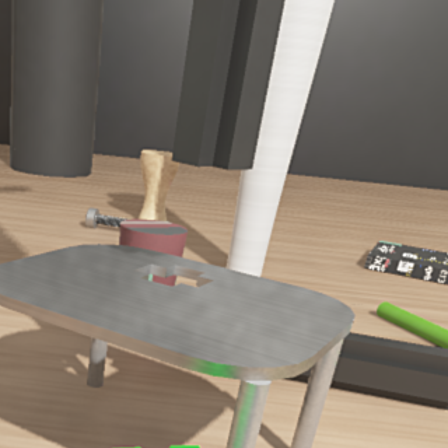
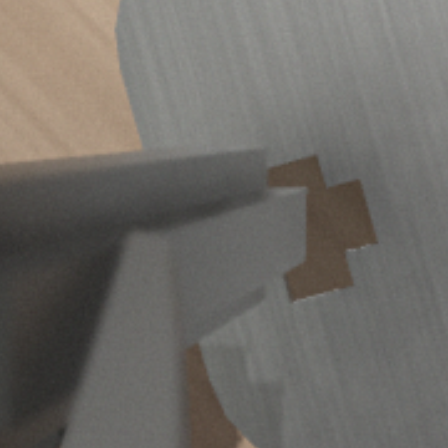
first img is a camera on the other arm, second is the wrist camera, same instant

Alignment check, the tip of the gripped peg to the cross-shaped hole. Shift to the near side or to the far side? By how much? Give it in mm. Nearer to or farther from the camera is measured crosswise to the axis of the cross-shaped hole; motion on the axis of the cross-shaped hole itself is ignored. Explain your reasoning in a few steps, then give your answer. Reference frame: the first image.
Tip at (211, 163), cross-shaped hole at (173, 275)
Gap along the axis ≈ 25.5 mm
Pushed straight in, it lands at (192, 276)
Its miss has a component of 1.1 px to the far side
Scale that way ≈ 1.12 px/mm
Offset = 1.1 / 1.12 = 1.0 mm
So: near side, 1.0 mm

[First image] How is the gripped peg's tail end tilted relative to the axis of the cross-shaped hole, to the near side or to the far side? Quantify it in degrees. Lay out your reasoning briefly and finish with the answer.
If it were straight, the gripped peg would be seen about 84° from end-on
It's seen about 84° from end-on
Its tail end leans 84 - 84 = 0°
So: 0 degrees

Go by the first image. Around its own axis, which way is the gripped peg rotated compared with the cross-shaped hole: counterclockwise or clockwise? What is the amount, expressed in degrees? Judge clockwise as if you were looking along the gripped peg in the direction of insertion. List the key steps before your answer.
Across its tip, its midline runs from (184, 157) to (240, 169)
Matched to the cross-shaped hole, that would run from (177, 158) to (246, 169)
So it's rolled about 17° clockwise
So: clockwise, 17 degrees
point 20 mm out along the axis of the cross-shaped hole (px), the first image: (186, 187)
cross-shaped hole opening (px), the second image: (303, 229)
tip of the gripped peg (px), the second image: (230, 222)
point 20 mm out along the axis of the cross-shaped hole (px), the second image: (273, 242)
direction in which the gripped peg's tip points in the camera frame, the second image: [0.08, -0.06, 1.00]
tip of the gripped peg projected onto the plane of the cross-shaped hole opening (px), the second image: (274, 207)
